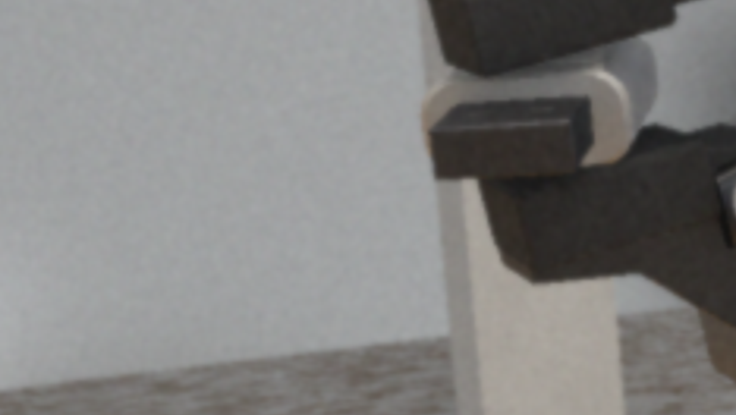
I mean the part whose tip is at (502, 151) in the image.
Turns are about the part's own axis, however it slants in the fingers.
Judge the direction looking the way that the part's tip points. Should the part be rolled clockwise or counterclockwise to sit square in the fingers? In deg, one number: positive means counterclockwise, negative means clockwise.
-8.7
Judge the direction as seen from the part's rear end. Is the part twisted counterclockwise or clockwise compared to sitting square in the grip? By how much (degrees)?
8.7° counterclockwise
